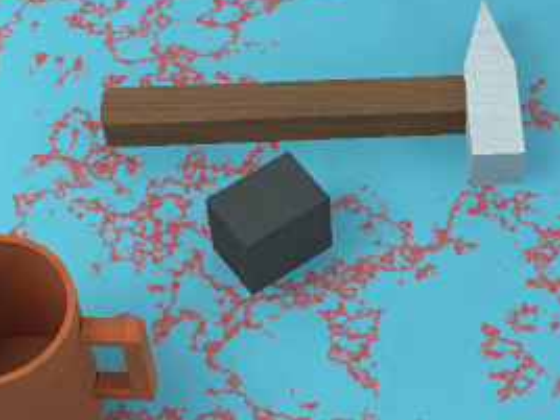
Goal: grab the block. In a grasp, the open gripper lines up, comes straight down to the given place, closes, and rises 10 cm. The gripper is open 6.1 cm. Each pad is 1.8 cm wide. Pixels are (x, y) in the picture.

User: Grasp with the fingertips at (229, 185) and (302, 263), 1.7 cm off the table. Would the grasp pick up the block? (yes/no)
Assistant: yes
